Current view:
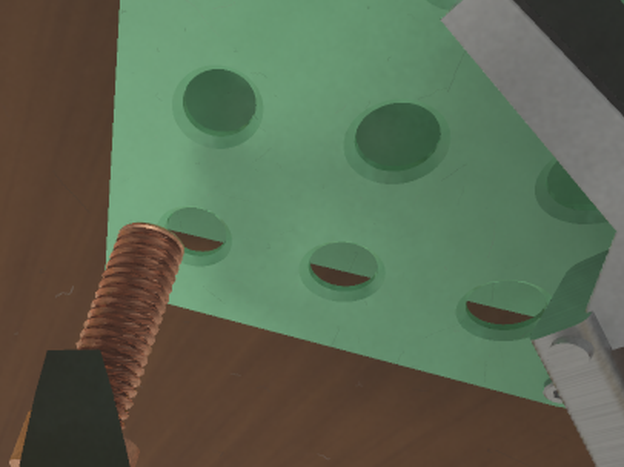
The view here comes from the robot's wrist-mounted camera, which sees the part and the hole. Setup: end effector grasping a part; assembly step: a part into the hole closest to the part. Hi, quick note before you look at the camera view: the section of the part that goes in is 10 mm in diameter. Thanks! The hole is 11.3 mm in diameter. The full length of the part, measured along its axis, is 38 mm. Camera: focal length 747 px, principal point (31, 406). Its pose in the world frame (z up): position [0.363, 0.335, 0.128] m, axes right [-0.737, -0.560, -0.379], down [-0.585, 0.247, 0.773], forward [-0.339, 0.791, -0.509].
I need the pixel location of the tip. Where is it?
(152, 241)
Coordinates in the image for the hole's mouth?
(216, 108)
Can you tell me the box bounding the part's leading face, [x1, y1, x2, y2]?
[119, 221, 185, 260]
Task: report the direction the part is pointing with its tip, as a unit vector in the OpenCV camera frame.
[0.34, -0.90, 0.26]
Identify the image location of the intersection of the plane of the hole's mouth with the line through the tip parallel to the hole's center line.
(199, 135)
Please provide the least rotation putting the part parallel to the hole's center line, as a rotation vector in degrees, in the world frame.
[12, 11, 0]
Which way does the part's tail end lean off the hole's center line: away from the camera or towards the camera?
Away
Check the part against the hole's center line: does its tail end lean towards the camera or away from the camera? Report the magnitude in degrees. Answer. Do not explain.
16 degrees away
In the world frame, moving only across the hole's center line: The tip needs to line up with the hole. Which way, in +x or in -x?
+x
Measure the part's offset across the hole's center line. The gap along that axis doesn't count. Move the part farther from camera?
No
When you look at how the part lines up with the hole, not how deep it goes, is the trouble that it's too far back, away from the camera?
Yes
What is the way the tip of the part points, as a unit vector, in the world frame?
[0.19, -0.21, -0.96]
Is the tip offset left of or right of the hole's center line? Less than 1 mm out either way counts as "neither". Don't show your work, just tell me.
neither
